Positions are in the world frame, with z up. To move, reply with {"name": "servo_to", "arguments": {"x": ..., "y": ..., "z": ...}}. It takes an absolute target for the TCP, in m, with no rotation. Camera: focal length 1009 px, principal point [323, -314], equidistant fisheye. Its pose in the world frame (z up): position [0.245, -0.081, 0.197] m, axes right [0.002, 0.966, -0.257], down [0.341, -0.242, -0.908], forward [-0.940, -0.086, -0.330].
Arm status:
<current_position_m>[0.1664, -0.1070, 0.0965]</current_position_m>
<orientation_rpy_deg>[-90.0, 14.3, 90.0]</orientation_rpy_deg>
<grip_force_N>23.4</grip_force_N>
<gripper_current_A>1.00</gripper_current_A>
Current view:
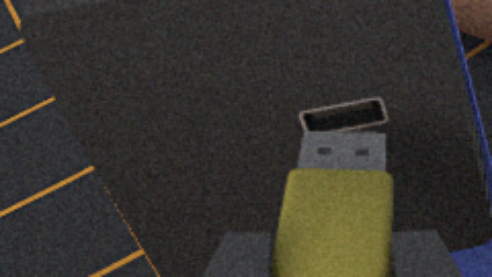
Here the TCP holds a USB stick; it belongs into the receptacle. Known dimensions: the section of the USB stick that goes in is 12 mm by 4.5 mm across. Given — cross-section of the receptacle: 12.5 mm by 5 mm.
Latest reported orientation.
[-90.0, 14.3, 90.0]

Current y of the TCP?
-0.1070

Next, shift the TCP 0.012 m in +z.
{"name": "servo_to", "arguments": {"x": 0.1664, "y": -0.1070, "z": 0.1085}}

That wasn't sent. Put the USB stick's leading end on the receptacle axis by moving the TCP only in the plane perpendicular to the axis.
{"name": "servo_to", "arguments": {"x": 0.1664, "y": -0.1082, "z": 0.0919}}
